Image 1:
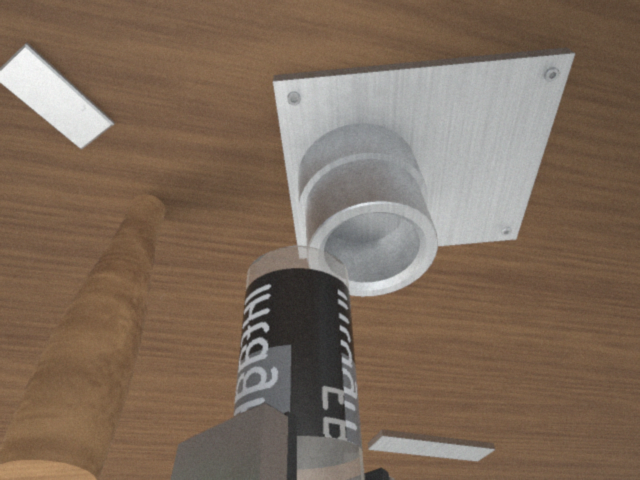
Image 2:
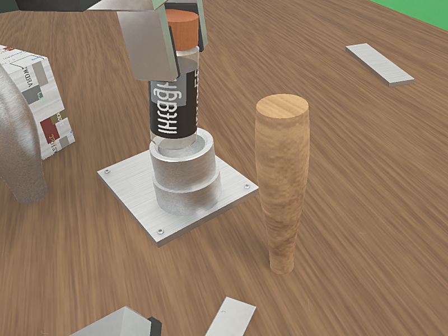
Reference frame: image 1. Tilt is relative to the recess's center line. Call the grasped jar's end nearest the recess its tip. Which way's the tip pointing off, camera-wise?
Toward the camera.
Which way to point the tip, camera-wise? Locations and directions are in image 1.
Away from the camera.
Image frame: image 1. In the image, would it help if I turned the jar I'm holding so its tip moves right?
No
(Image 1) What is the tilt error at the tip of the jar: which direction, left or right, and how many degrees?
Right, 2°
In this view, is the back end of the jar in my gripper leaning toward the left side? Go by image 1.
Yes
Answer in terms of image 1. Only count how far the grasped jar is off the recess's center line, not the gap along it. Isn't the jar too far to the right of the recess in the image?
No
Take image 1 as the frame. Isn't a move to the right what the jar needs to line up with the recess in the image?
Yes
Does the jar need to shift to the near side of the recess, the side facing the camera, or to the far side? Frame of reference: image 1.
far
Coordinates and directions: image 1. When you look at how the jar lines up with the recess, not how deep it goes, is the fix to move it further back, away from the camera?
Yes
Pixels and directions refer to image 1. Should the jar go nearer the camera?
No
